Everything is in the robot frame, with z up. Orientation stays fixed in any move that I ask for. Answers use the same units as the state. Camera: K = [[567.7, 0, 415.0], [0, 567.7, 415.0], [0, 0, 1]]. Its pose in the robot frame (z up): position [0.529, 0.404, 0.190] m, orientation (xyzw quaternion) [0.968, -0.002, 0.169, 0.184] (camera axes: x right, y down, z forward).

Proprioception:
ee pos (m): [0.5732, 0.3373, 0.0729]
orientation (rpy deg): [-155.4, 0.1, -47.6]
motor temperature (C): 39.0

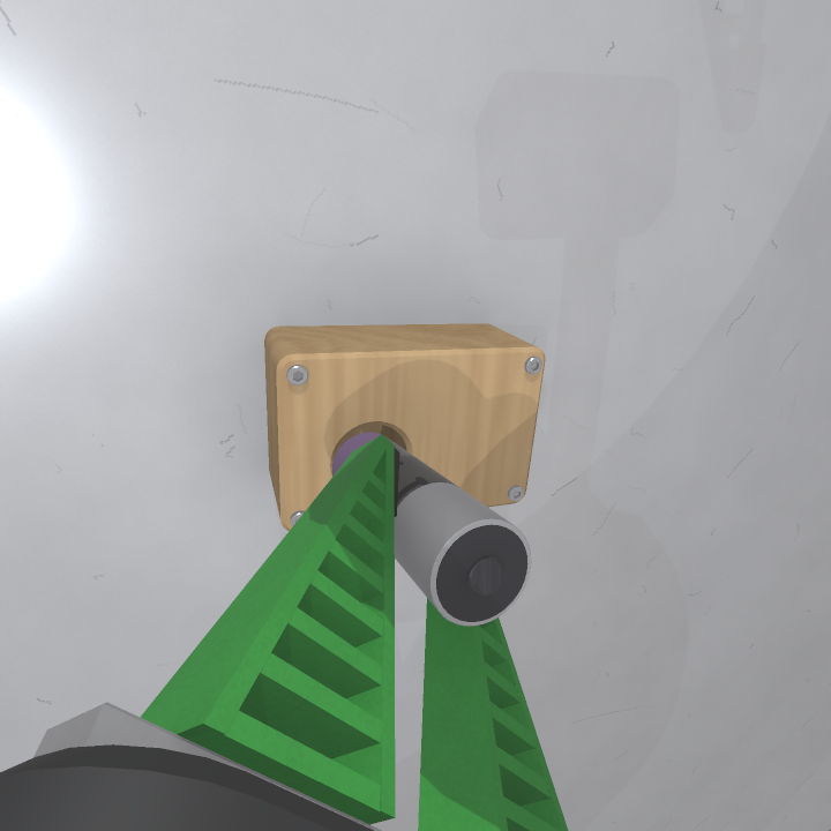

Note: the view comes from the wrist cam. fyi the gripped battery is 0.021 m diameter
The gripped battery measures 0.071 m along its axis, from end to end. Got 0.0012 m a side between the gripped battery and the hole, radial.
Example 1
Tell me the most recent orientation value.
[-155.4, 0.1, -47.6]

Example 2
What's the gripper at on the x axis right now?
0.5732

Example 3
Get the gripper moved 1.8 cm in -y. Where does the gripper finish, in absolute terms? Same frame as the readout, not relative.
[0.5732, 0.3193, 0.0729]
